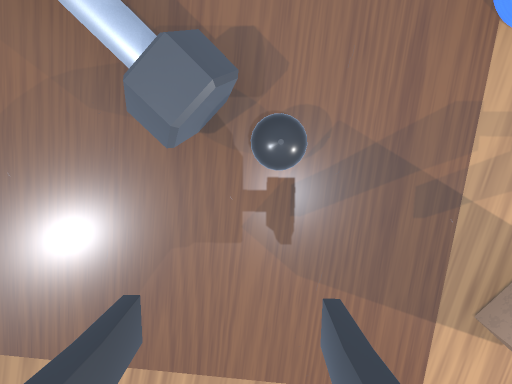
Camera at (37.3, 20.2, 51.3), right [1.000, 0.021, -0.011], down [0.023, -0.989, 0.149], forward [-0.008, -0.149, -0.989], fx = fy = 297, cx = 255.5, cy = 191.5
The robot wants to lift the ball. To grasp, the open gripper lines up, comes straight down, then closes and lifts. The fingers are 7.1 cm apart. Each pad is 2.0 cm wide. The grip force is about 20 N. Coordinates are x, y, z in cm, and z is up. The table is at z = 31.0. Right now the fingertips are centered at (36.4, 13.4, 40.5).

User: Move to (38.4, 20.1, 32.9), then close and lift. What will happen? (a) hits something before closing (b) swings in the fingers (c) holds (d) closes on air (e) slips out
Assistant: c

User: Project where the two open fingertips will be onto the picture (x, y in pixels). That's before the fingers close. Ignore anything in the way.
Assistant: (218, 148) and (335, 149)

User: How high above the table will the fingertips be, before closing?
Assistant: 1.9 cm
